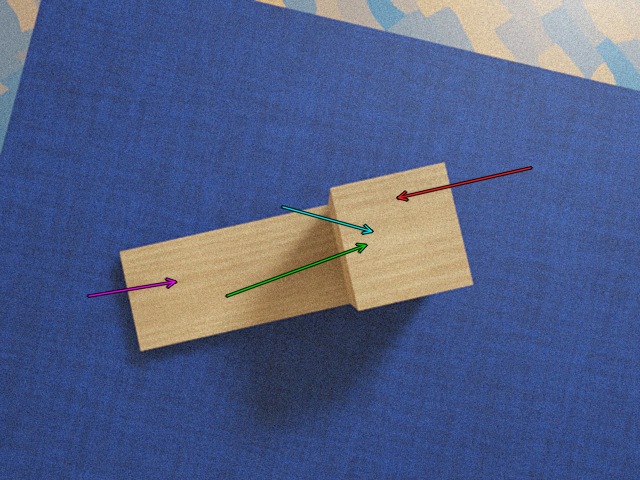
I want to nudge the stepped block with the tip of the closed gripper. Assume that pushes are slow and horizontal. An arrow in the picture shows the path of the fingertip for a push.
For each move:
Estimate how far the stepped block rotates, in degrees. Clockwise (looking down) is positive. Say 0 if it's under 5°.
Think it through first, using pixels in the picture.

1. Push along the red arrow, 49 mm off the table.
Center of mass: (350, 250)
Path: (531, 167) to (398, 197)
Looking along the push, its line passes 14 mm right of the center of mass.
Pushing on the right turns it counterclockwise.
Answer: -14
